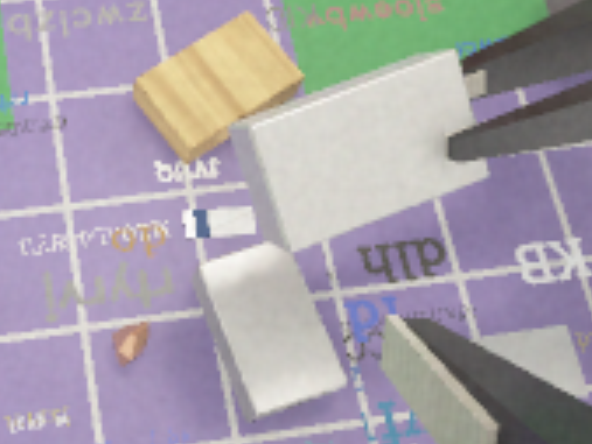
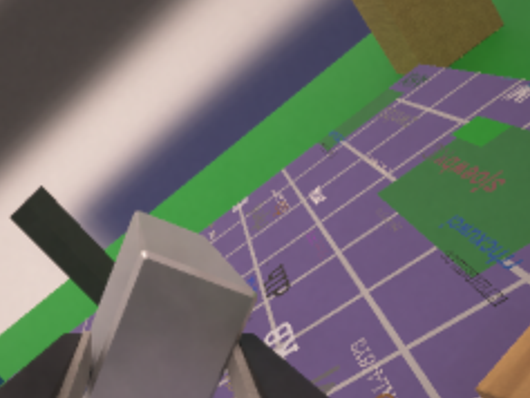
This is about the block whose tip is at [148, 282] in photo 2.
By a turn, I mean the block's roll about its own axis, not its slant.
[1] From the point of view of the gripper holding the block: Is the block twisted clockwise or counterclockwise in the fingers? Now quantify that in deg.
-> 22° clockwise
